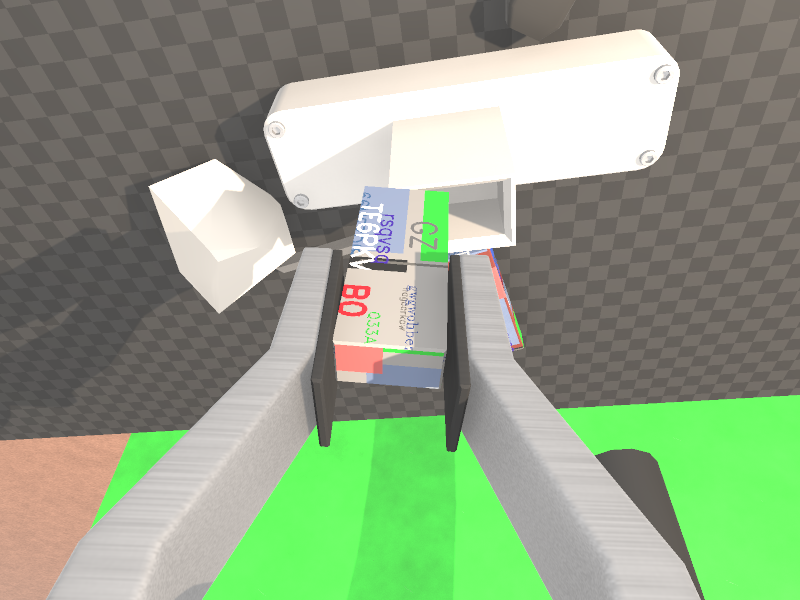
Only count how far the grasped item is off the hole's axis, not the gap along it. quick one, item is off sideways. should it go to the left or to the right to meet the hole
to the right
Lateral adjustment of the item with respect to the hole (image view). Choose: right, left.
Right
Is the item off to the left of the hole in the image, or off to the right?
It's off to the left.
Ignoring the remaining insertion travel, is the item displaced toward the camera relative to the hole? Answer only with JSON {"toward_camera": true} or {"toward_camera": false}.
{"toward_camera": true}
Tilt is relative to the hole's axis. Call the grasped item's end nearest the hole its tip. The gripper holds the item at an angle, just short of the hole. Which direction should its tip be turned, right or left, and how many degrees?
Left, 2.8 degrees
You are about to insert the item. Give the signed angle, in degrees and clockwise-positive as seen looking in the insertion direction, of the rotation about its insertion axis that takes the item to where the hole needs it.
-11.3°
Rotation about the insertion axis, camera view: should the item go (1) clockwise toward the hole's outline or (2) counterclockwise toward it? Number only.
2
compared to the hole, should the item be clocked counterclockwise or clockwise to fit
counterclockwise
